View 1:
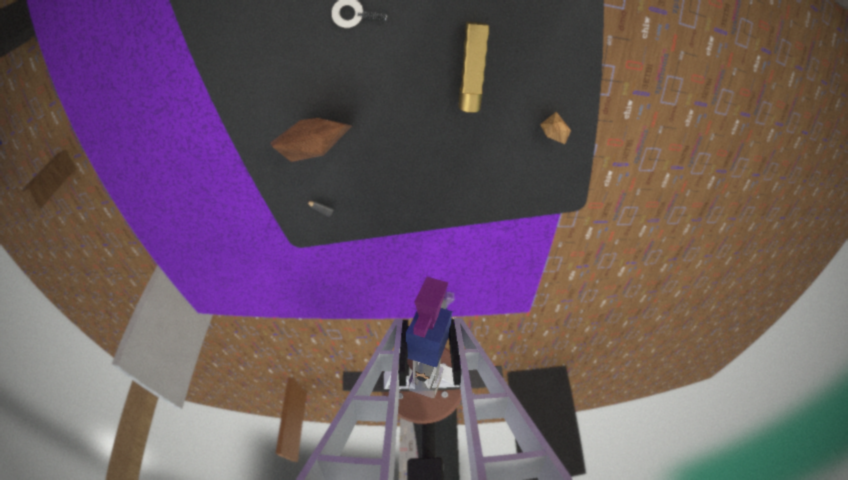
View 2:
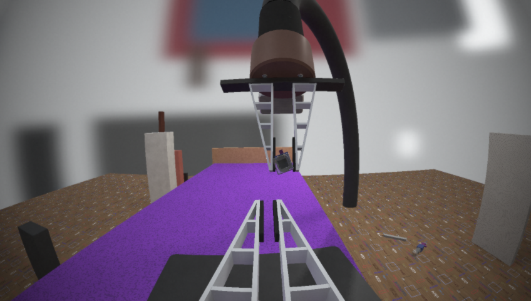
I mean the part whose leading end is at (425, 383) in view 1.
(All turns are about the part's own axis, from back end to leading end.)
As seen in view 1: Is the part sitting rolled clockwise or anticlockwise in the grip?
clockwise
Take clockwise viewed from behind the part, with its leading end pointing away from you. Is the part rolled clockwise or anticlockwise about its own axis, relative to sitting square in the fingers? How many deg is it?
clockwise, 20°
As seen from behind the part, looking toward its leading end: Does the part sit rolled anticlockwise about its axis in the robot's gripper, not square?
no
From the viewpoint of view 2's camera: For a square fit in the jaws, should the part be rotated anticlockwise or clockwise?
clockwise
